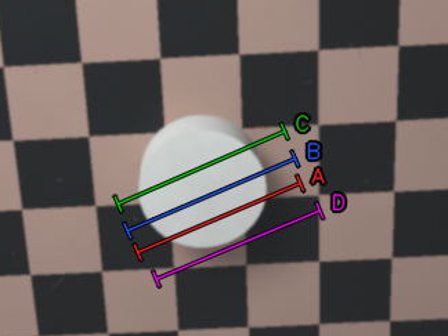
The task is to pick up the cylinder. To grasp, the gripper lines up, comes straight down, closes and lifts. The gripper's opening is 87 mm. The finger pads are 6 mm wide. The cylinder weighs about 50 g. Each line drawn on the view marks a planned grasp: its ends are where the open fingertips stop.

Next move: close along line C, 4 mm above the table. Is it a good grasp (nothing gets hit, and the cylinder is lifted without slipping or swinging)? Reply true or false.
true
